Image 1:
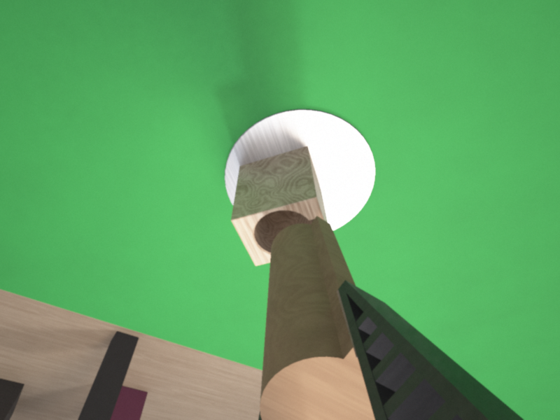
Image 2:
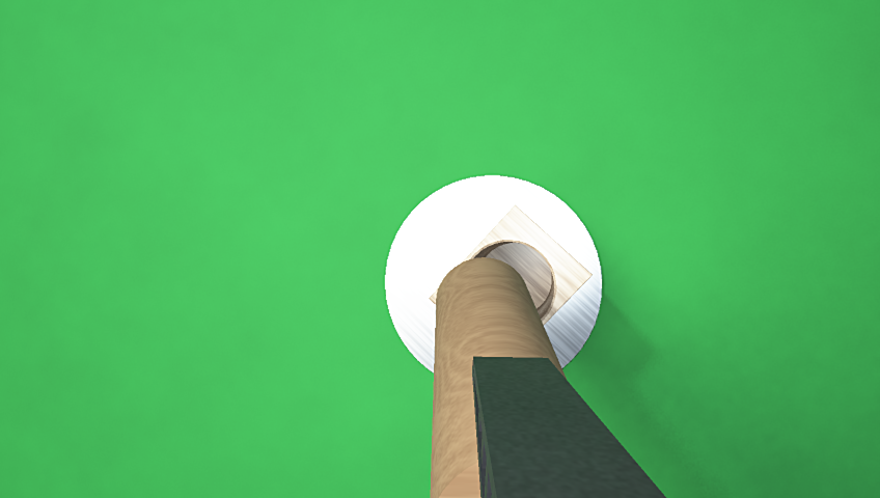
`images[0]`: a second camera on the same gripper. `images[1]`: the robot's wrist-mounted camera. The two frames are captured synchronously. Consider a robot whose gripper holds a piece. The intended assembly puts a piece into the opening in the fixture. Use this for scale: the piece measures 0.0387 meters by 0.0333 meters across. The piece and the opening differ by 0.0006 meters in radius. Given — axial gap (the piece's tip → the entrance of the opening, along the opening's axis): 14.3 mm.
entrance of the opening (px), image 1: [283, 234]
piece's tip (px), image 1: [301, 252]
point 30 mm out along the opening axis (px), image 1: [284, 273]
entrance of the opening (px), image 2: [508, 286]
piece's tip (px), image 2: [482, 301]
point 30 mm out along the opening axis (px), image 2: [502, 293]
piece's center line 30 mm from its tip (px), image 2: [489, 340]
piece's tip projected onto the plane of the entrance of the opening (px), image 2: [486, 297]
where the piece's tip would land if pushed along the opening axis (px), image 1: [299, 234]
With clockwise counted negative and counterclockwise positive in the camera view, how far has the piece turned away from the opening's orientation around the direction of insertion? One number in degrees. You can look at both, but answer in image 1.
+40°
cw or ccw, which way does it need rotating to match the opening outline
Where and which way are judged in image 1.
cw
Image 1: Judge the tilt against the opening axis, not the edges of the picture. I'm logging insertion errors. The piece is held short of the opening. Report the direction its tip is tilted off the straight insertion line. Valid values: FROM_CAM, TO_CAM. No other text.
FROM_CAM
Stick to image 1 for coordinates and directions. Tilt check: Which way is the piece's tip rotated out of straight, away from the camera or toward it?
The tip is rotated 20° away from the camera.
